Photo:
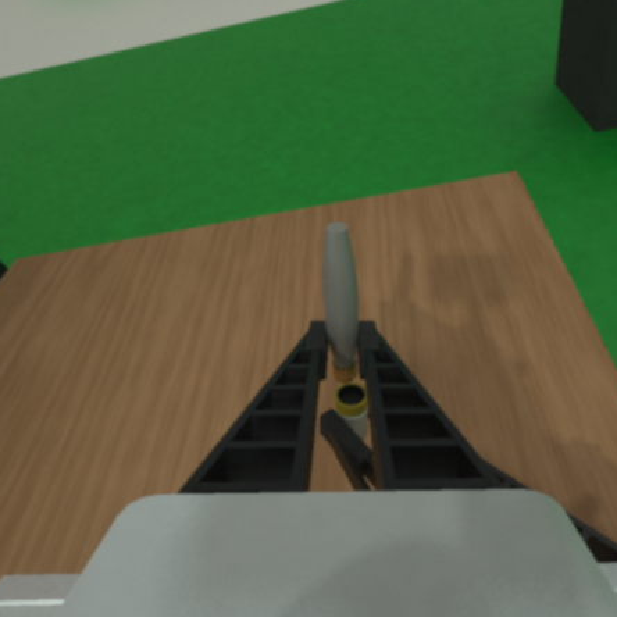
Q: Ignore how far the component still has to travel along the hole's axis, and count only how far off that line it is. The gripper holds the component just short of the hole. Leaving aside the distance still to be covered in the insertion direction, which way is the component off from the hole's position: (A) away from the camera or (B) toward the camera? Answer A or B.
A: B
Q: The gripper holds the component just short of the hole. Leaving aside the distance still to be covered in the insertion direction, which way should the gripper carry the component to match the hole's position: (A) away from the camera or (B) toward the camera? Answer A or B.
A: A
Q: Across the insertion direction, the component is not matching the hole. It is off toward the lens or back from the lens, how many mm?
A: Toward the lens, 3.7 mm.
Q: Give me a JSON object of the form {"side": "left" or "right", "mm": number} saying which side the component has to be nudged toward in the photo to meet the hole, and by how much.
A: {"side": "right", "mm": 2.8}
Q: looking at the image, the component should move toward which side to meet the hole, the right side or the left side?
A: the right side
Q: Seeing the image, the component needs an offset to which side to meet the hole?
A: The right
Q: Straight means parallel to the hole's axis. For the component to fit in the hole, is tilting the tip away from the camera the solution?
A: No
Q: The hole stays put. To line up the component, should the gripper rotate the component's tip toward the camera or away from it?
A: Rotate the tip 3° toward the camera.
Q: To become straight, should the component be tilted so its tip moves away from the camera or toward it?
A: It should be tilted so its tip moves toward the camera.
